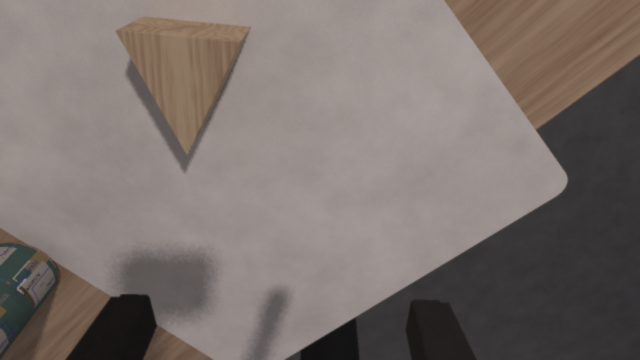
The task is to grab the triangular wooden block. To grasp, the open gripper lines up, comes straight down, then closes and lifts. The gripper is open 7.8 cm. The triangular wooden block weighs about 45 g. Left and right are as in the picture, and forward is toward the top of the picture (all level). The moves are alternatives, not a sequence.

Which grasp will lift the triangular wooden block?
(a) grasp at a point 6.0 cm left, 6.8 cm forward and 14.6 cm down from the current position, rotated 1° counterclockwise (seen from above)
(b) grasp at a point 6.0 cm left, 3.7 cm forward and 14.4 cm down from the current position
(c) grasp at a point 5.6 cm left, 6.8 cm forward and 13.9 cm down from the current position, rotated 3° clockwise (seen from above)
(b)

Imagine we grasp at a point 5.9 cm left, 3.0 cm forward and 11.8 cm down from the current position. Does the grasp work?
No

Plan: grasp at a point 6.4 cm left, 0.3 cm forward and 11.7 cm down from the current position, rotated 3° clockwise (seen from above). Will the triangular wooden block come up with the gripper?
No.

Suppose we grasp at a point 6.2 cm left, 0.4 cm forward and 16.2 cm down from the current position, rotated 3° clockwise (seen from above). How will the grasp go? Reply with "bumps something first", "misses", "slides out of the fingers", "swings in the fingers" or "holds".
bumps something first
